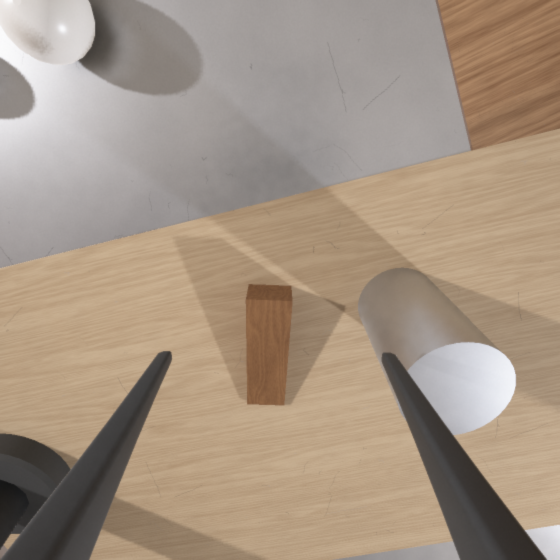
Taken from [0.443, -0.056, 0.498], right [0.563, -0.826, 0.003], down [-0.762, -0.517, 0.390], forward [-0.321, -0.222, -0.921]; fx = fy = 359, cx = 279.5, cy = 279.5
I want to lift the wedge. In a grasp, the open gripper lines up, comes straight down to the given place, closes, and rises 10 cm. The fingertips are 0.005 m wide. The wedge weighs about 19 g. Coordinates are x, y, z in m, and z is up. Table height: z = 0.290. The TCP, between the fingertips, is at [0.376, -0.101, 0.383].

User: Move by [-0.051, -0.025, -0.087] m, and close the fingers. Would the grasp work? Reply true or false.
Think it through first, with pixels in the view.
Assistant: Open fingertips: [205, 350] and [325, 351]
Their height above the table: 0.006 m
Way in: clear.
The fingers overlap it by 0.007 m from their tips.
Width at the pads: 0.026 m
Once gripped, the pads press on it head-on.
Weight: about 19 g
Center of mass: [268, 338], 0.010 m horizontally from the middle of where it's gripped
The pads can hold that.
Answer: true

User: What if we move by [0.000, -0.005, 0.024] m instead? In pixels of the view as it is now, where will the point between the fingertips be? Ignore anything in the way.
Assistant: [289, 407]

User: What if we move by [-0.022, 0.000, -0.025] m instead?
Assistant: [250, 357]

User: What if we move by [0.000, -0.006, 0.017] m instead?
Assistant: [290, 394]

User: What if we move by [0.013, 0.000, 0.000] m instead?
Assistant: [296, 332]
